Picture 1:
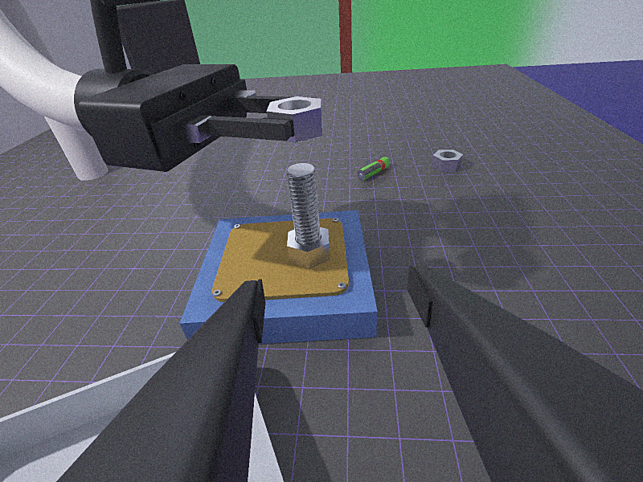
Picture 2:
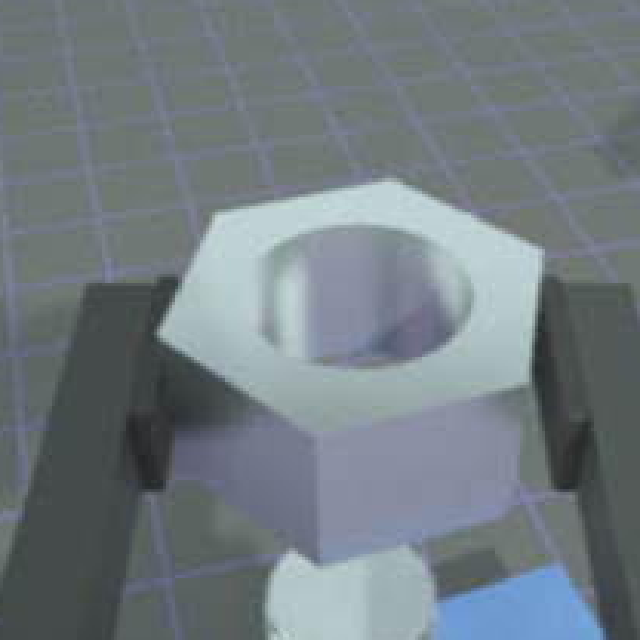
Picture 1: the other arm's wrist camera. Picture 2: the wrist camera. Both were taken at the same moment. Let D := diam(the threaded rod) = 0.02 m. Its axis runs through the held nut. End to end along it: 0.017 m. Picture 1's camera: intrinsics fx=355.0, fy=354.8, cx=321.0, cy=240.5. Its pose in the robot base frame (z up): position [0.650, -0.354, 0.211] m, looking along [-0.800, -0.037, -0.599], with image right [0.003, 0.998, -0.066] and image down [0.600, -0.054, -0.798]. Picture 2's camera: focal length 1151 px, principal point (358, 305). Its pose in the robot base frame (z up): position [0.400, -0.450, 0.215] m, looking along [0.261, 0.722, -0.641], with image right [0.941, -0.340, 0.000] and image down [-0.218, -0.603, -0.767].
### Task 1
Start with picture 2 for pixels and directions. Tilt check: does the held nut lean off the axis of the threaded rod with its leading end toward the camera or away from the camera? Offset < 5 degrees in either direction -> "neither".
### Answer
neither

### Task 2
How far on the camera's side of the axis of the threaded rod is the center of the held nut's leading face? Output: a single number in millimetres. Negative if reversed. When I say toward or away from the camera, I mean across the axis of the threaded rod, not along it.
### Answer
-1

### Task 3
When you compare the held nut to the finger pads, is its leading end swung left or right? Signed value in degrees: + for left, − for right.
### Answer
0

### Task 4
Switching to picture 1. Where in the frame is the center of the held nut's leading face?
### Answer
(297, 132)

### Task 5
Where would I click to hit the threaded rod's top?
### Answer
(300, 168)

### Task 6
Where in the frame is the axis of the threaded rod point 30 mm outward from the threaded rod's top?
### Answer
(295, 125)

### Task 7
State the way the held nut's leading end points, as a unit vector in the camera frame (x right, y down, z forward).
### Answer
[0.07, 0.80, 0.60]

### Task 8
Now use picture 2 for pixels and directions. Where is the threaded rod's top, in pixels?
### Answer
(350, 589)

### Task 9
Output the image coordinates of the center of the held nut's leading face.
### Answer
(358, 422)

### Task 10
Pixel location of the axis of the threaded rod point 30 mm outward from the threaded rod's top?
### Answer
(349, 401)

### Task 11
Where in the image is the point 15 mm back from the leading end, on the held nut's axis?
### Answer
(358, 307)

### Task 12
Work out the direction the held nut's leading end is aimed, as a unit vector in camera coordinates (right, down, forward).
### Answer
[0.00, 0.77, 0.64]

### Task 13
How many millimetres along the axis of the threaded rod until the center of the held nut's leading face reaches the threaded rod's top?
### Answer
26 mm

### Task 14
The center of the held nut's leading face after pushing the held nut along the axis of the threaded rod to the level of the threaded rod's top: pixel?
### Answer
(358, 581)

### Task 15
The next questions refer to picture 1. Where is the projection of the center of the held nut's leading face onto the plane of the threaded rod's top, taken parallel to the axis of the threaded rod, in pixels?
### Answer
(301, 169)
